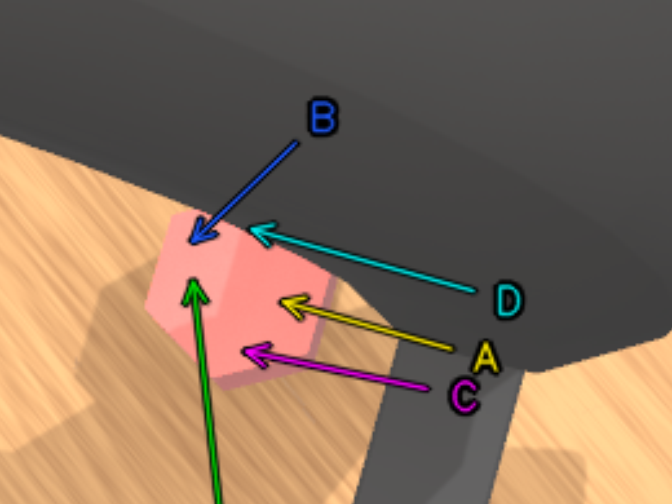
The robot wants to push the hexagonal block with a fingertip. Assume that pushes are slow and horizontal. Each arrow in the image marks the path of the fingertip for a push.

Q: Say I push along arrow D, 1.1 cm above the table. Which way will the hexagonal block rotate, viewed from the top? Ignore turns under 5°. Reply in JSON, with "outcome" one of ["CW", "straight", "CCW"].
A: {"outcome": "CCW"}
